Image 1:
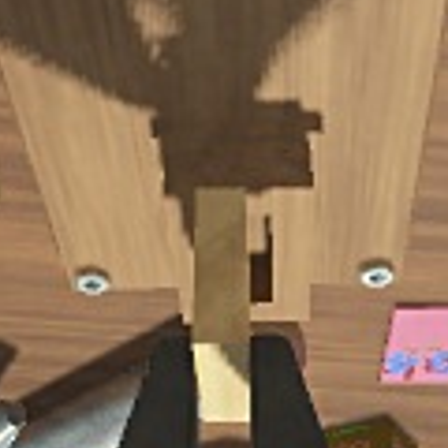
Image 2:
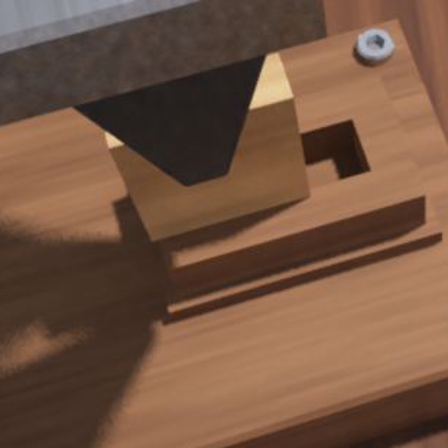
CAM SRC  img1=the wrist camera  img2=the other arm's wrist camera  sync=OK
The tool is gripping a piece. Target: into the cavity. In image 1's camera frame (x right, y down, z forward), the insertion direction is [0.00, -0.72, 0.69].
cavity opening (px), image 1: (242, 262)
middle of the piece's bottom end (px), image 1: (224, 233)
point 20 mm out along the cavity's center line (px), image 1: (244, 383)
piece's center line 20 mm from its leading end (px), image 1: (224, 357)
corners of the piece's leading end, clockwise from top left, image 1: (196, 188), (245, 187), (249, 274), (206, 275)
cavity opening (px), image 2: (277, 168)
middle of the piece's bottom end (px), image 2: (225, 198)
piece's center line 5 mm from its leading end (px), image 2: (220, 180)
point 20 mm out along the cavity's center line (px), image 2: (259, 85)
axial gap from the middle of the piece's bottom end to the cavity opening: 0.1 mm
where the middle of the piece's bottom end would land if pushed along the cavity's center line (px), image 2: (226, 198)
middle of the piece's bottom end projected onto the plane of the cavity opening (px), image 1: (224, 232)
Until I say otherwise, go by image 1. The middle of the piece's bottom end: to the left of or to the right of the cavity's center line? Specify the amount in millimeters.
left, 2.8 mm
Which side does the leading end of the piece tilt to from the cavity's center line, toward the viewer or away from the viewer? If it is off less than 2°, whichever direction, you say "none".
none
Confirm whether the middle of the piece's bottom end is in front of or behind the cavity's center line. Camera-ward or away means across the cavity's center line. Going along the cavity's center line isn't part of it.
in front
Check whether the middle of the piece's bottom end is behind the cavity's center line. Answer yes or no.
no
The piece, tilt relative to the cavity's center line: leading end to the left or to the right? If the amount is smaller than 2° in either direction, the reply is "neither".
neither
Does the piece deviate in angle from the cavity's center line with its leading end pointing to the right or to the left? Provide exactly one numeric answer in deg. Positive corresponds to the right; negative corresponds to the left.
0
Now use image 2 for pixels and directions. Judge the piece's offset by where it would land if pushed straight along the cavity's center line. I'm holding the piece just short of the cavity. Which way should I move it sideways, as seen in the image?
Right.
